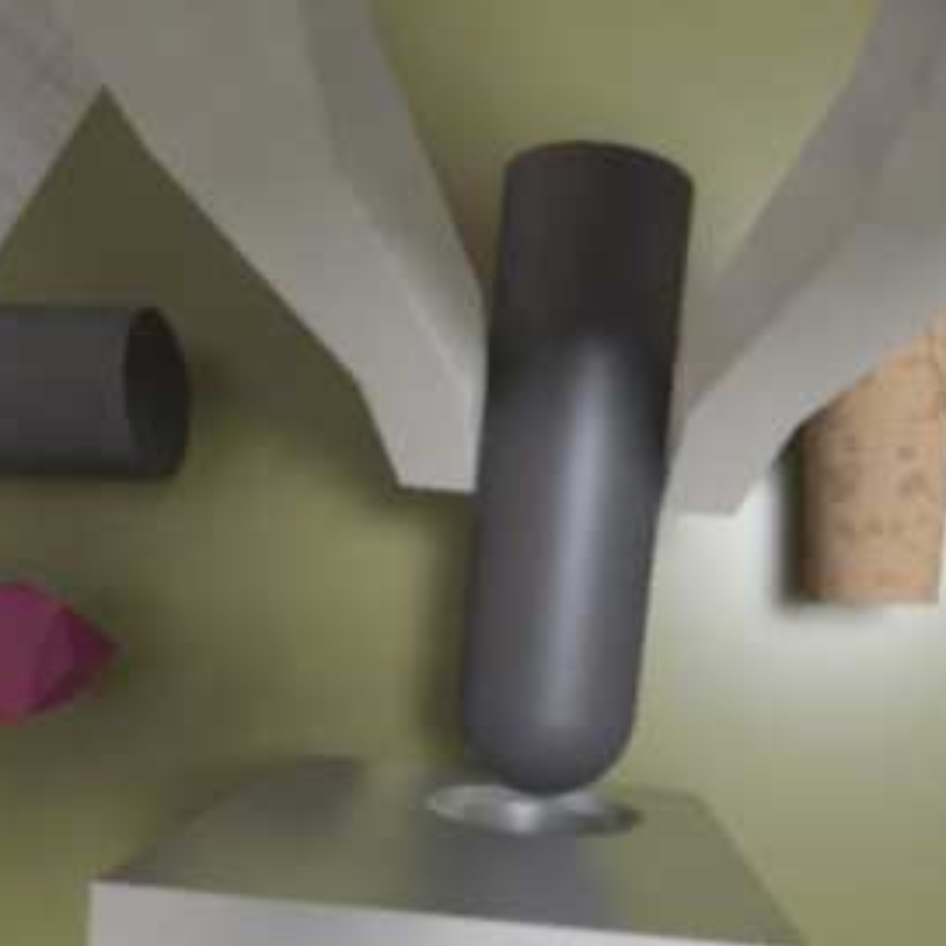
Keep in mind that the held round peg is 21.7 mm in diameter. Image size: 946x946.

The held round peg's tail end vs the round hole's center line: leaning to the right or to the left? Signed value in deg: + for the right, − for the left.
0

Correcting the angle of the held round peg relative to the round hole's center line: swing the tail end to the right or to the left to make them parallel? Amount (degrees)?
0 degrees
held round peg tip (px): x=537, y=793
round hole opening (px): x=537, y=808
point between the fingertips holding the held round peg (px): x=571, y=455
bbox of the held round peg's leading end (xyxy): [519, 789, 554, 797]
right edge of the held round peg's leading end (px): x=554, y=795
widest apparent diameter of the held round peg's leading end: 36 px
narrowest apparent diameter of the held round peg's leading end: 7 px
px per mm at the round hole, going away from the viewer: 1.8
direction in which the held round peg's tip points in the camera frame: [-0.10, 0.99, 0.10]
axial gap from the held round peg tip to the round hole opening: 1.8 mm
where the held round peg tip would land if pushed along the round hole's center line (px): x=535, y=808
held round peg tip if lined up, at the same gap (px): x=538, y=793
